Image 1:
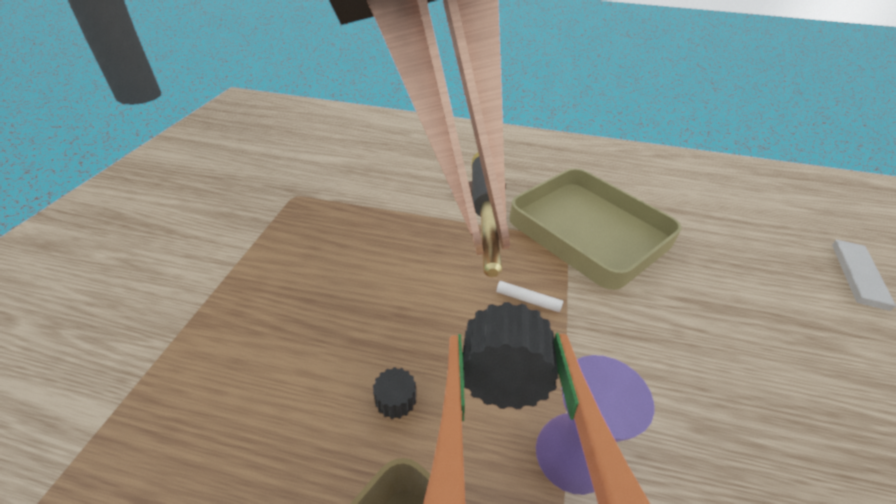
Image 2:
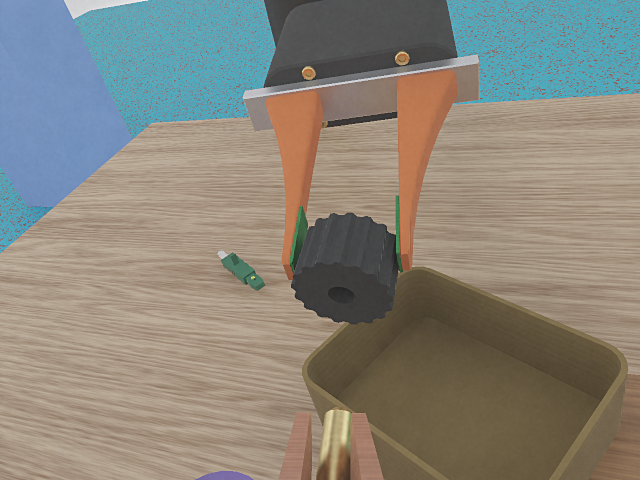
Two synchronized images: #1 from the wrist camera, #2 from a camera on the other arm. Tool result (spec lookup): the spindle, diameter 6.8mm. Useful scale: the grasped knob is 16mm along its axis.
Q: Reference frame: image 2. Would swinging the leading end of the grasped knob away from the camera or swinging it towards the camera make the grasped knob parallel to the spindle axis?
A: Towards
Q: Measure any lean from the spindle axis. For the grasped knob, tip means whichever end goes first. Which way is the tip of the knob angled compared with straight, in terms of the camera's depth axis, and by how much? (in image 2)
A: Away from the camera, 4°
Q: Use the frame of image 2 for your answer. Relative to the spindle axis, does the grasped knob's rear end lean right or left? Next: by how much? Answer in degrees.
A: Right, 5°
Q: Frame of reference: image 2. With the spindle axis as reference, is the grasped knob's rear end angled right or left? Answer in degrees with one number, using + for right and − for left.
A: +5
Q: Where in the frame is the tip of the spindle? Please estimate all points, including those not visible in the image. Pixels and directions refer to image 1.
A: (492,272)
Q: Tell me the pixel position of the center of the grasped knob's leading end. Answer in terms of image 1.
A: (508,335)
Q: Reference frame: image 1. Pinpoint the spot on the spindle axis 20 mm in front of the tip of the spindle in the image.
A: (495,311)
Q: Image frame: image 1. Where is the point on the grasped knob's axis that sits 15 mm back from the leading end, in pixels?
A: (508,375)
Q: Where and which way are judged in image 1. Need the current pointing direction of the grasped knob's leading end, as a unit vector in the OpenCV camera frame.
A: [0.13, -0.56, 0.82]
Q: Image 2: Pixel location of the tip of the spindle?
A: (341,411)
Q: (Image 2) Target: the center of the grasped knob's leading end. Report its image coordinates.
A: (341,295)
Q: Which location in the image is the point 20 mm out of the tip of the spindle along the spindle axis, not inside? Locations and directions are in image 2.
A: (350,332)
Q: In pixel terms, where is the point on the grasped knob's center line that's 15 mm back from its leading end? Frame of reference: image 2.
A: (352,250)
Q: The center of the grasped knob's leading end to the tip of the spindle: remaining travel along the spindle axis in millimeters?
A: 30.8 mm
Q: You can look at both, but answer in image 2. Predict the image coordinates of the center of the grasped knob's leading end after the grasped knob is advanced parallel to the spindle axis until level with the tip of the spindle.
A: (325,408)
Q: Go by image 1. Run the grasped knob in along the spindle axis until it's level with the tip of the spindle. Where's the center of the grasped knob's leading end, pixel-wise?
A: (502,270)
